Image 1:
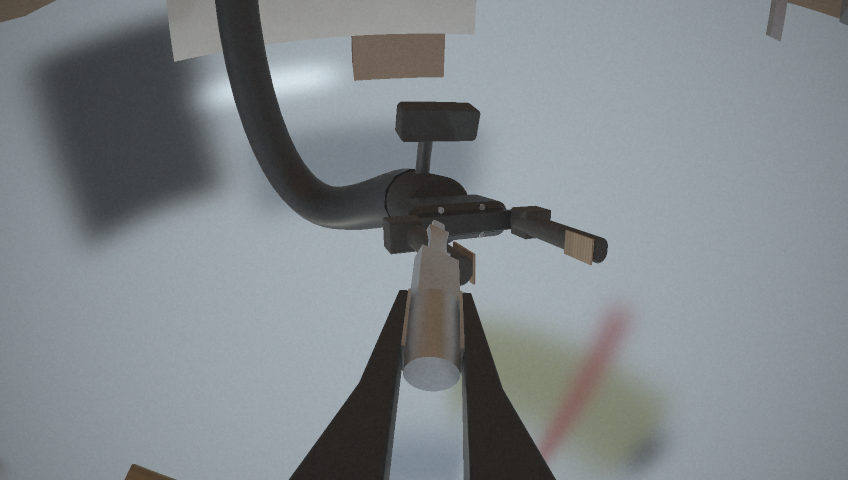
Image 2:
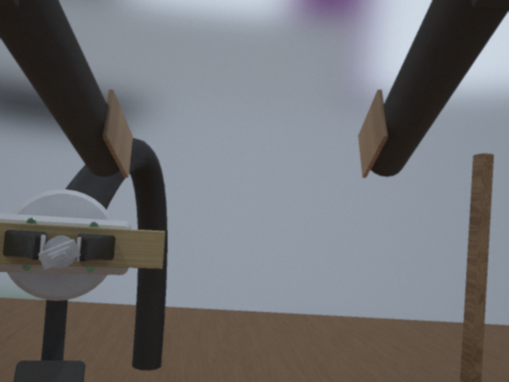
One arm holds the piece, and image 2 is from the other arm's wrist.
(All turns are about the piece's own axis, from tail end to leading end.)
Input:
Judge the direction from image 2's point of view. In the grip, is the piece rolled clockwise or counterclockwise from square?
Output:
counterclockwise

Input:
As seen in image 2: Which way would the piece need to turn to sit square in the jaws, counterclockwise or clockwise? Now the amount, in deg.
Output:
clockwise, 26 degrees

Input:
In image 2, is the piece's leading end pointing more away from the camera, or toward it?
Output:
toward

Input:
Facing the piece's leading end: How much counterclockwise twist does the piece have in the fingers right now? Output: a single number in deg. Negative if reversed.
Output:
26

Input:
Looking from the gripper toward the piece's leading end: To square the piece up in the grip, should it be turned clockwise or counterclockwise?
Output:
counterclockwise
